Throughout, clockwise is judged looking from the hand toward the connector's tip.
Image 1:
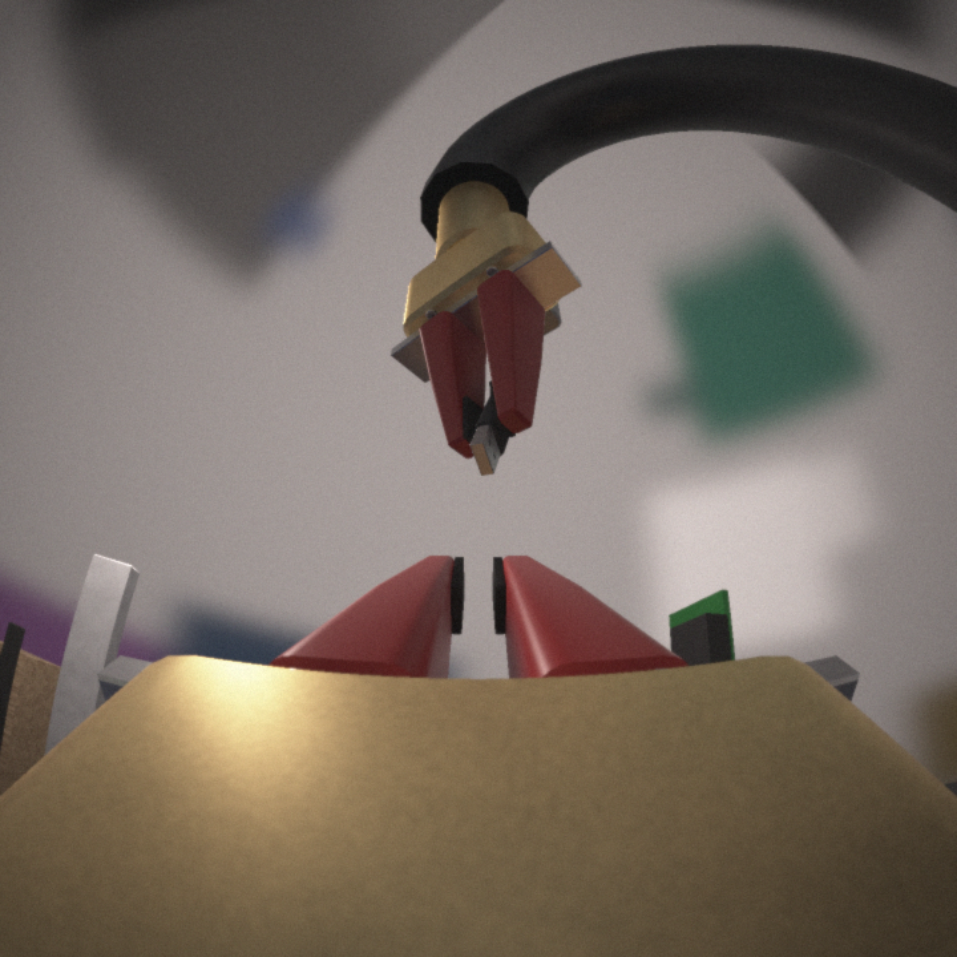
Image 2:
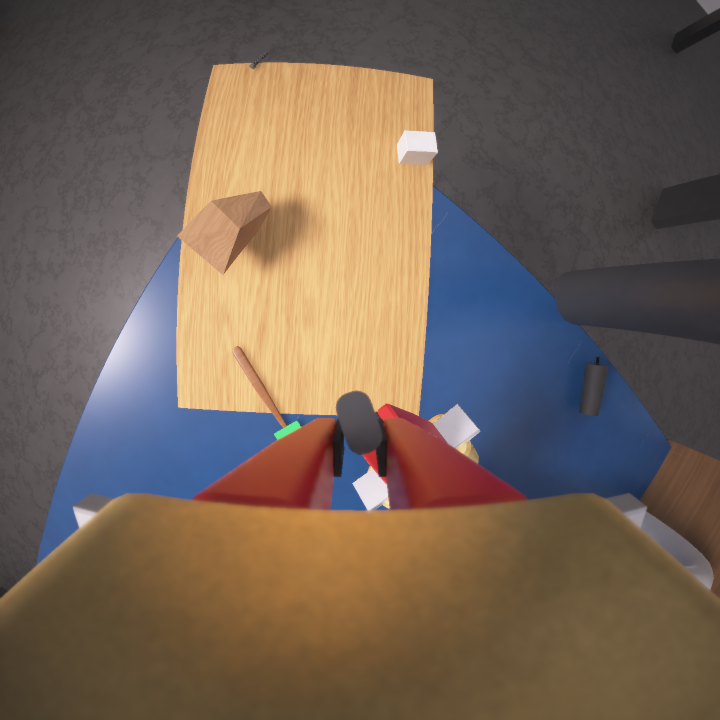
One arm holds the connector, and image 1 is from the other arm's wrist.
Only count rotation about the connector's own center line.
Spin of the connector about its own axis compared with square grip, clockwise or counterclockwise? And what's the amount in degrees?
Counterclockwise, 18°
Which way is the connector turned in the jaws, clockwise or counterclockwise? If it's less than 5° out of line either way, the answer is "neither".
Counterclockwise
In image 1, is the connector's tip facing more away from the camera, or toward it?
Toward
